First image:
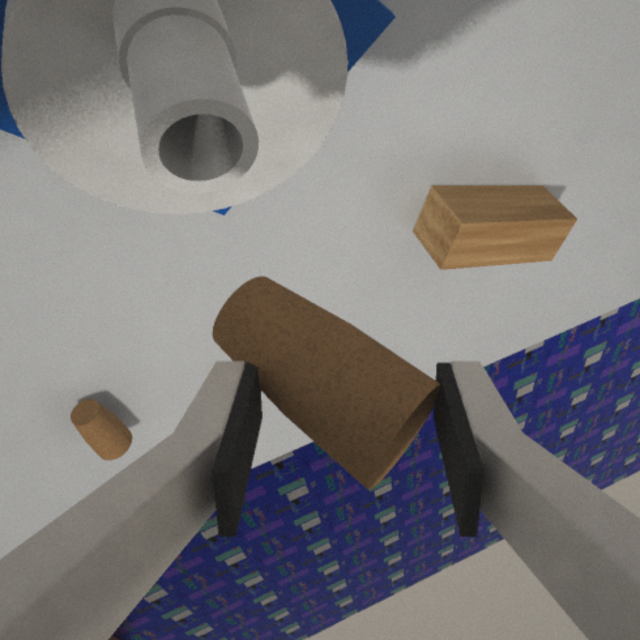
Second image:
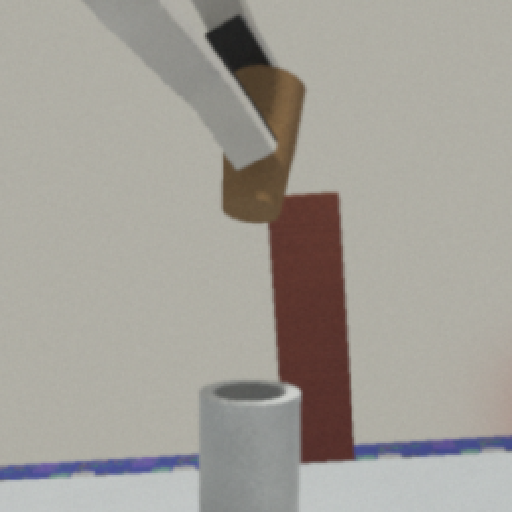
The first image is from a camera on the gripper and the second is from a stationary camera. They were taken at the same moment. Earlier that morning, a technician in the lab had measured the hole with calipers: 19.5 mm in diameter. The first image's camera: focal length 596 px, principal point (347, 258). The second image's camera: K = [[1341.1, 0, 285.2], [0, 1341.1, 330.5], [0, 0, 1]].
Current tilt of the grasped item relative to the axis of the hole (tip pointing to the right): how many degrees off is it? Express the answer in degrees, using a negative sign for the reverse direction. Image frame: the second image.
-7.3

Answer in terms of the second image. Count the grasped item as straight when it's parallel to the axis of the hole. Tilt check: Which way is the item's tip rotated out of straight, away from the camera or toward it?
The tip is rotated 32.3° toward the camera.

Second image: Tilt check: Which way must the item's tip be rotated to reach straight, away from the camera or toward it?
The tip must be rotated 32.3° away from the camera.
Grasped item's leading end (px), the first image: (243, 310)
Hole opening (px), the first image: (201, 149)
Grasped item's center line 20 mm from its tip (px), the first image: (325, 374)
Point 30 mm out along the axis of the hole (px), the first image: (224, 240)
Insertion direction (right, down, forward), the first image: [-0.31, -0.73, 0.61]
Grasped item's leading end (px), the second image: (250, 210)
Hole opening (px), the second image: (249, 391)
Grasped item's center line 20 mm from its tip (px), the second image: (260, 142)
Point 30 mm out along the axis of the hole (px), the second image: (249, 280)
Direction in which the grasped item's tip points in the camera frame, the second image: [-0.12, 0.93, -0.35]
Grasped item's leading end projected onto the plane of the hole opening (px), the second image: (249, 391)
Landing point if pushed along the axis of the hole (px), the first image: (202, 149)
